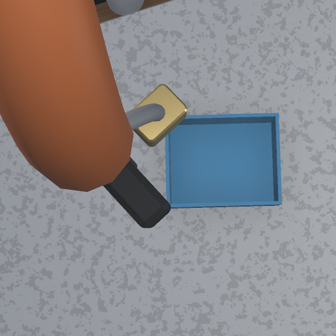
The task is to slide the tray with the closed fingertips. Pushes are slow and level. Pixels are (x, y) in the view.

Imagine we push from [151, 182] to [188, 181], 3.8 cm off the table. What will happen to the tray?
It slides, and turns counterclockwise by about 10° (seen from above).
